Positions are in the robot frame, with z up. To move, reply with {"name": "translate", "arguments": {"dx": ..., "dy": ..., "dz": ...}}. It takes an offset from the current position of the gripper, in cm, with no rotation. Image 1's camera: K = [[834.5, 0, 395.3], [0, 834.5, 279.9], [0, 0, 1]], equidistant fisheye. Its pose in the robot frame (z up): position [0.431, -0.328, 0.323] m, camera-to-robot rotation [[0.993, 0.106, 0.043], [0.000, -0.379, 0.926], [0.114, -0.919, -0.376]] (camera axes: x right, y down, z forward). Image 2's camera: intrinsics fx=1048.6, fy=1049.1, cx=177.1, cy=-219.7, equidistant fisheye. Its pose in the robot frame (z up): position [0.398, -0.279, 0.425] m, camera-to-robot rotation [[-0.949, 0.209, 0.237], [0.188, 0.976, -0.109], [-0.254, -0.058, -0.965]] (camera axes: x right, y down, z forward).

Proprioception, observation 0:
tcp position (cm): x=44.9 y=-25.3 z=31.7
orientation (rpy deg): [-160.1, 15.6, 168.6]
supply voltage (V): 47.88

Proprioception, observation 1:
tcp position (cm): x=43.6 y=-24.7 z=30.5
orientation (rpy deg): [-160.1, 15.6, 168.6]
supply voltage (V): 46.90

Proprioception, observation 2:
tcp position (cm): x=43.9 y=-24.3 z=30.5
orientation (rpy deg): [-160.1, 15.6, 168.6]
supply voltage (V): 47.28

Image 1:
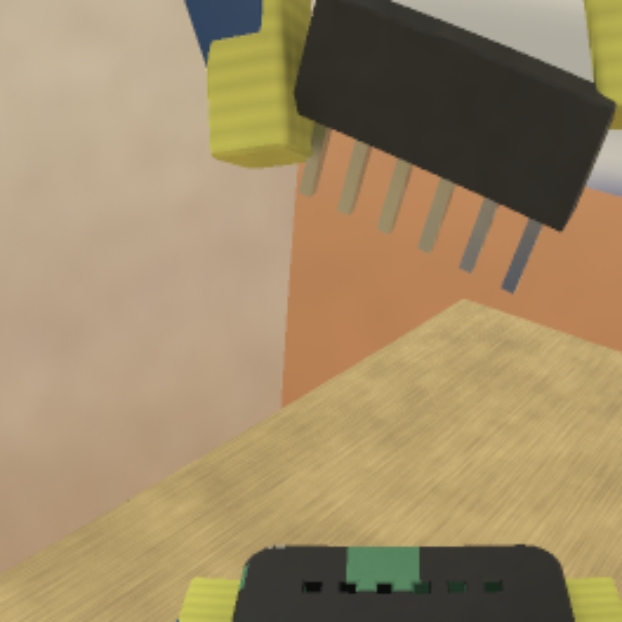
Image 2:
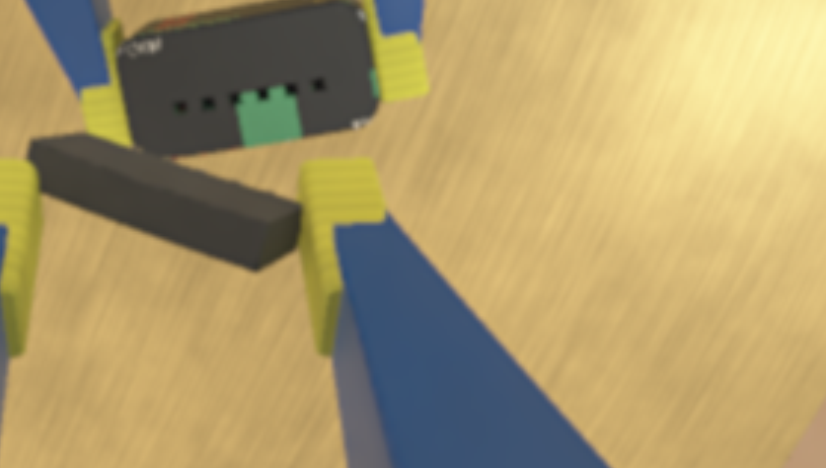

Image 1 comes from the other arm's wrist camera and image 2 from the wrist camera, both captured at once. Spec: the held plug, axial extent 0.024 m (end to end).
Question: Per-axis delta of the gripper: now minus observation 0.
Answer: x=-1.0 y=1.0 z=-1.2

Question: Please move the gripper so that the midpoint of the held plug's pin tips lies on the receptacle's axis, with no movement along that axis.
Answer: {"name": "translate", "arguments": {"dx": 0.0, "dy": 0.0, "dz": 0.0}}
